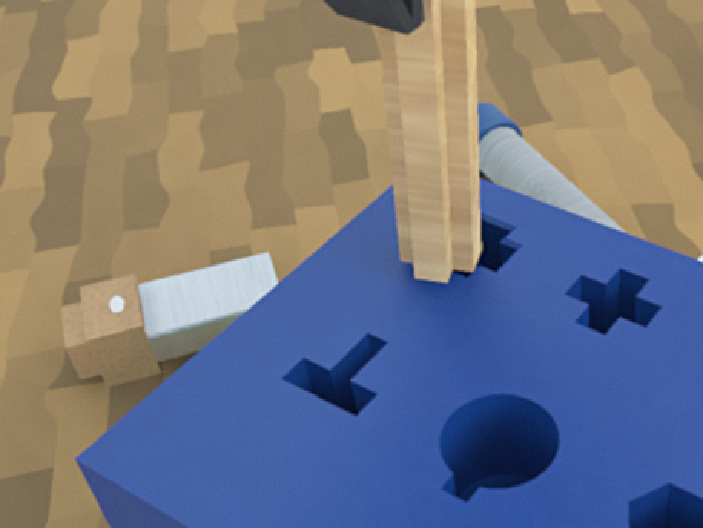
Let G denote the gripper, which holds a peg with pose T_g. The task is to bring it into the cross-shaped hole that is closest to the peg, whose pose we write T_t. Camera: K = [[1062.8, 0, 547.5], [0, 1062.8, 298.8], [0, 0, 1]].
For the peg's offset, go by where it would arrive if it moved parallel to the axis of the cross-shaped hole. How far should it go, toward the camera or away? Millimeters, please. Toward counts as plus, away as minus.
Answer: -5 mm
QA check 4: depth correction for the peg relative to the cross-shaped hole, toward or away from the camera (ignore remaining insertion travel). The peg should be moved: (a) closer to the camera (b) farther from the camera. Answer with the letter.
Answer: b
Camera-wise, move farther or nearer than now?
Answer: Farther
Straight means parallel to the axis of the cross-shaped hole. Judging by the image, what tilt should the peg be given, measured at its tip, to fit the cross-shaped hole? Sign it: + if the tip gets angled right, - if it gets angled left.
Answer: 2°
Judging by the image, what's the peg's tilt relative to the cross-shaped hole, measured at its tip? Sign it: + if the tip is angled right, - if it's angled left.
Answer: -2°
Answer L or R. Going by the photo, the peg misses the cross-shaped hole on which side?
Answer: L
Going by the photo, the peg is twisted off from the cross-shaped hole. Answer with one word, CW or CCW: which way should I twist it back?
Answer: CW
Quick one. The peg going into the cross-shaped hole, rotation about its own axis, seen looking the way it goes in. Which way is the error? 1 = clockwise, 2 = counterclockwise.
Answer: 2
